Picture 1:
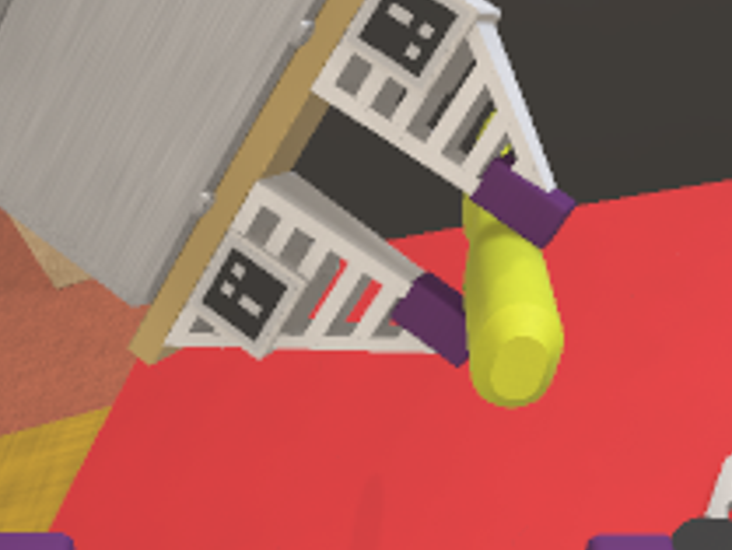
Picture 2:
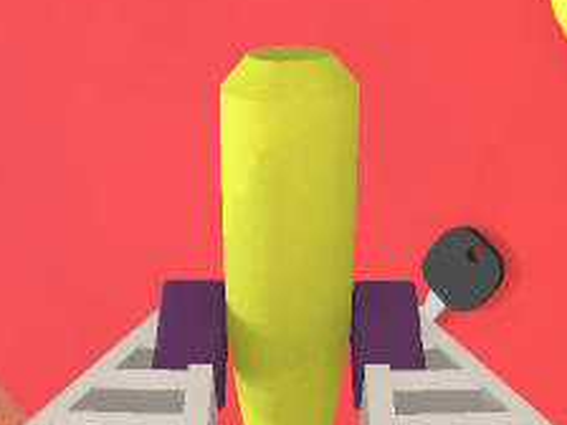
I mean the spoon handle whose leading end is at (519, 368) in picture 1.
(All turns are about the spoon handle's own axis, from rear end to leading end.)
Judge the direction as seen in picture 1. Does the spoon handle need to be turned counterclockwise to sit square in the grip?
No

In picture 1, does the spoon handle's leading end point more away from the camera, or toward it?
Toward
